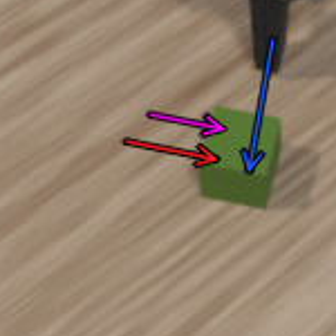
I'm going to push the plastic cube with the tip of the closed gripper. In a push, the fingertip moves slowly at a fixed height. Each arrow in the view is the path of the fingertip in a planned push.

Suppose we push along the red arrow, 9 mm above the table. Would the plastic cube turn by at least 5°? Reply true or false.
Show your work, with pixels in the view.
The push goes from [126, 141] to [215, 159].
In the view, it goes mostly right.
The center of mass is at [240, 157]. Projected to the push's height, it's at [240, 164].
The push's line passes through the center of mass.
Pushing right, through the center of mass, slides it with almost no turn.
Answer: false
